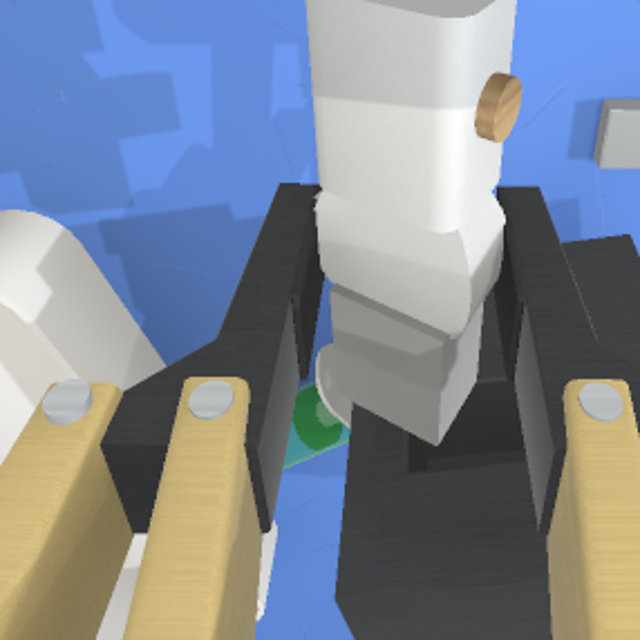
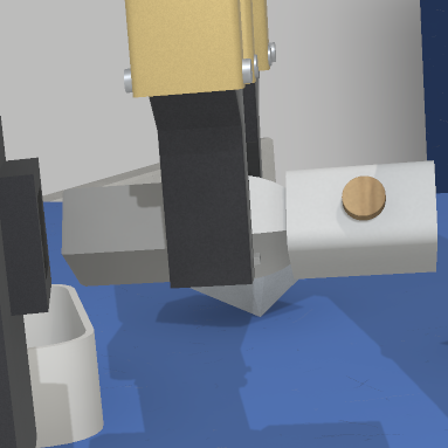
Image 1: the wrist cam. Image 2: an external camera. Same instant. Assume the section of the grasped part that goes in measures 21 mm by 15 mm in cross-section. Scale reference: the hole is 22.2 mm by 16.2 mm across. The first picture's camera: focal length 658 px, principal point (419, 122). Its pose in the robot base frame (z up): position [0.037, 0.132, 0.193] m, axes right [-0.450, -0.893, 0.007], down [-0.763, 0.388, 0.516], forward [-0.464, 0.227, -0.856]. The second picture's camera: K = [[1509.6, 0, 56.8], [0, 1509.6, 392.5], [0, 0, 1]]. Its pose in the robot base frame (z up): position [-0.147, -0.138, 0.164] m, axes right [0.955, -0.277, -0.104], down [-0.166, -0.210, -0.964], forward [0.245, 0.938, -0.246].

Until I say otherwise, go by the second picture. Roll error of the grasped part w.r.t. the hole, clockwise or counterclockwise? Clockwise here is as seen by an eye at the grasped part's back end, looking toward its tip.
clockwise
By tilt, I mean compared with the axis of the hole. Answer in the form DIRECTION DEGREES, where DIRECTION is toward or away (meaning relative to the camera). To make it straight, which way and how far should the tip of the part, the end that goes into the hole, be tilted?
toward 10
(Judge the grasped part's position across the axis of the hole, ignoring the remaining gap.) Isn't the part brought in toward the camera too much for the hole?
No
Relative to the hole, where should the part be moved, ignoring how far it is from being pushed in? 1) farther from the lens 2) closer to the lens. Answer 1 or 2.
2
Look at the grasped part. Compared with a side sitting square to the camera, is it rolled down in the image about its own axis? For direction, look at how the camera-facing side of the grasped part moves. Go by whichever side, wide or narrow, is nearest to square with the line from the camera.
no
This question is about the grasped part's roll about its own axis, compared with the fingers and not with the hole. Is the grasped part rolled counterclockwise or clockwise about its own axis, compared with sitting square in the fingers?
clockwise
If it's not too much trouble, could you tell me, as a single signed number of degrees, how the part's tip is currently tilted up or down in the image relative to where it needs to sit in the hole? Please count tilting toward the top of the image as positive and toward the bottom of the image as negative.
+2°
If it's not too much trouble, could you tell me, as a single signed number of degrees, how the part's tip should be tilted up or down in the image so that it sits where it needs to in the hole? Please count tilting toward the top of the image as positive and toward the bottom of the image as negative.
-2°
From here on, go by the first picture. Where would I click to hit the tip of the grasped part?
(407, 390)
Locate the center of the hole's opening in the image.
(467, 421)
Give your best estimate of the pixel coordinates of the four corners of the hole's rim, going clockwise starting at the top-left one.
(408, 389), (521, 376), (535, 457), (407, 470)
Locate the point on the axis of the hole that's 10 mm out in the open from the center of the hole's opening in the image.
(460, 386)
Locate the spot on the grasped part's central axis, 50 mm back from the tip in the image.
(410, 166)
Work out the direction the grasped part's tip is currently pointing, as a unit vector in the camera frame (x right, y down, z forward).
[-0.02, 0.86, 0.51]
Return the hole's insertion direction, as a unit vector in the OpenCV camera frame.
[0.17, 0.84, 0.51]
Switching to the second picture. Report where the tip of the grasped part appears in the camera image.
(71, 239)
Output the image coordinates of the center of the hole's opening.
(43, 231)
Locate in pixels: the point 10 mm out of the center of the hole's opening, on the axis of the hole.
(89, 226)
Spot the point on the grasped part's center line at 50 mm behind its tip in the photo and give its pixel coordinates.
(300, 225)
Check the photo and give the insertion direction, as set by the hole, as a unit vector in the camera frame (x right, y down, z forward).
[-0.99, 0.10, 0.04]
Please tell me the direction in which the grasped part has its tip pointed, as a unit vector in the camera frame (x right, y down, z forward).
[-0.98, 0.04, 0.22]
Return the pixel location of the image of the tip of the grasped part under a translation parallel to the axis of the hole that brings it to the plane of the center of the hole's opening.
(46, 241)
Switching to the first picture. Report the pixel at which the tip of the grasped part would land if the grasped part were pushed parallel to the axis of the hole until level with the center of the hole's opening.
(412, 409)
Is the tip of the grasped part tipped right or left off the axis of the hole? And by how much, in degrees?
left, 11 degrees
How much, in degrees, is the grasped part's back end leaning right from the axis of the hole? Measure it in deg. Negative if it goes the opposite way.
11
